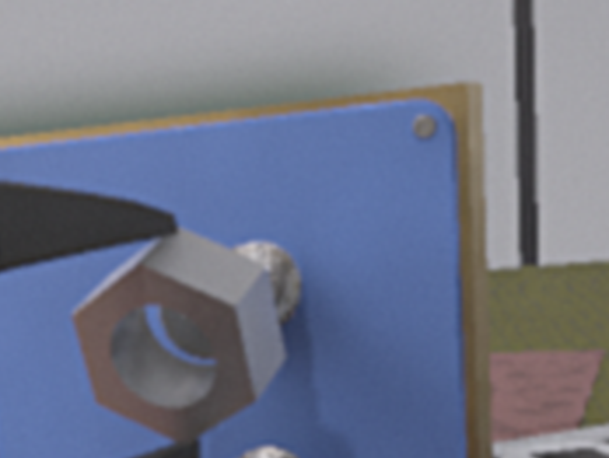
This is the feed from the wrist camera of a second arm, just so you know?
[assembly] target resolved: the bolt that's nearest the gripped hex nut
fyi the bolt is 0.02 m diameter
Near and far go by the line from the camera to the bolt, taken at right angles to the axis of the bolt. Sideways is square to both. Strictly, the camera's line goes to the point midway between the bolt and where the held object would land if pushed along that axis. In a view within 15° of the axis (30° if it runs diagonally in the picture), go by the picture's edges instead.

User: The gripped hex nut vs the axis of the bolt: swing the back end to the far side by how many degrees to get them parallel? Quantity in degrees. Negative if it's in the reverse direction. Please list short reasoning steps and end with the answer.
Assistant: Leading end at (196, 315)
10 mm back along its center line: (176, 339)
If it were straight, that would be at (178, 323)
The difference has a component of 9.8 px to the far side
At about 5.18 px/mm, that's 9.8 / 5.18 = 1.9 mm
Its back end leans asin(1.9 / 10) = 11° that way, so its leading end points to the near side
Final answer: -11
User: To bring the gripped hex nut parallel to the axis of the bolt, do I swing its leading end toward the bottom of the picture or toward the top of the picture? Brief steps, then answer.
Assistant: Leading end at (196, 315)
10 mm back along its center line: (176, 339)
If it were straight, that would be at (178, 323)
The difference has a component of 13.9 px toward the bottom of the picture
At about 5.49 px/mm, that's 13.9 / 5.49 = 2.5 mm
Its back end leans asin(2.5 / 10) = 14° that way, so its leading end points toward the top of the picture
Final answer: Down
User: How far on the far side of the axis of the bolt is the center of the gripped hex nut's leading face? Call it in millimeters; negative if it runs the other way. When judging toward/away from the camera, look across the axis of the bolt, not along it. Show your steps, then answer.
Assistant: Leading end at (196, 315), bolt at (205, 311)
Gap along the axis ≈ 5.6 mm
Pushed straight on, it lands at (205, 311)
Its miss has a component of 0.0 px to the near side
Scale that way ≈ 4.98 px/mm
Offset = 0.0 / 4.98 = 0.0 mm
Final answer: 0.0
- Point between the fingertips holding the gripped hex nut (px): (182, 338)
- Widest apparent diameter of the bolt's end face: 94 px
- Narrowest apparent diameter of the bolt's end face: 89 px
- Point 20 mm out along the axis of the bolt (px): (170, 327)
